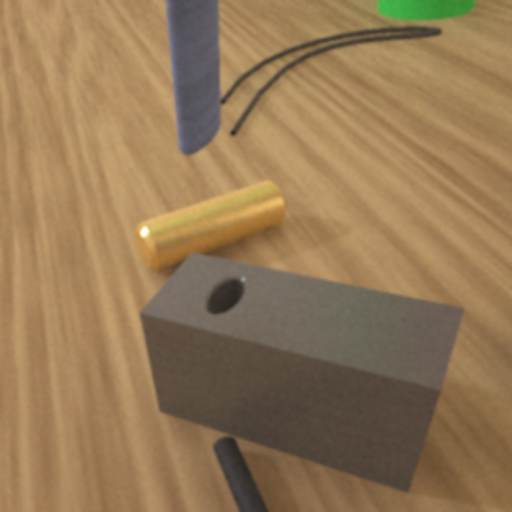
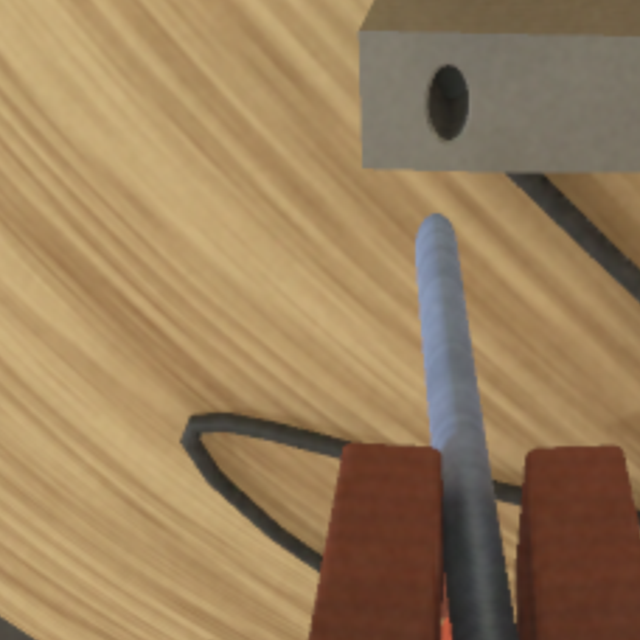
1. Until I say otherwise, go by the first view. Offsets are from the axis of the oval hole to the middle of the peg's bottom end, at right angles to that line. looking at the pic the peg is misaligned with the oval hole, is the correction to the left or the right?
to the right
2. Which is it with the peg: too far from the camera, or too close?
Too close to the camera, 5.1 mm.
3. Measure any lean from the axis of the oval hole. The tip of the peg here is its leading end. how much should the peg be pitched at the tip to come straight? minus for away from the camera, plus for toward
+11°
